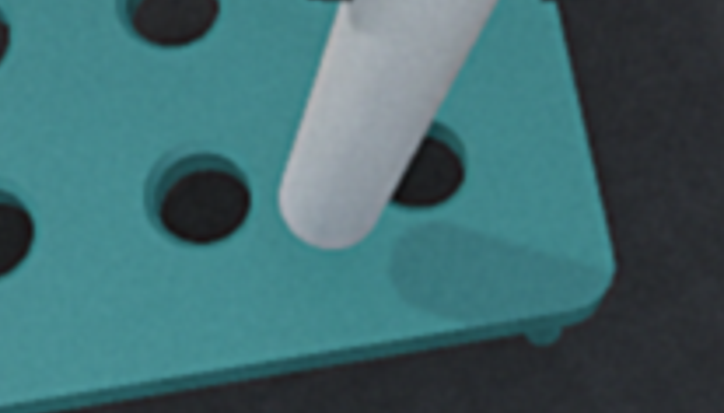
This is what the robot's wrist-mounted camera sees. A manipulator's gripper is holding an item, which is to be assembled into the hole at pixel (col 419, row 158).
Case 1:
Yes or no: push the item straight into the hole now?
No. Swing the item's top 11° to the left and 2° further from the camera, pivoting on its tip. Move the item 10 mm to the right and 9 mm further from the camera. Then push it straight in.
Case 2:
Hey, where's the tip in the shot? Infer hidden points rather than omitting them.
(328, 202)
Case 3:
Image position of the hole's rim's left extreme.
(369, 159)
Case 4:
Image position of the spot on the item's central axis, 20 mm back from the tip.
(361, 127)
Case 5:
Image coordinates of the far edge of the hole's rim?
(418, 113)
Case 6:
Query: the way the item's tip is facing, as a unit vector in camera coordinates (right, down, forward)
[-0.18, 0.19, 0.97]
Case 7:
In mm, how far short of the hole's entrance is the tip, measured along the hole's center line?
9 mm
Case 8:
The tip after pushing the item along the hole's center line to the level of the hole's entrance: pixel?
(331, 233)
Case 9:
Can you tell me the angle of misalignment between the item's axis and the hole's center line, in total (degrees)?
11°
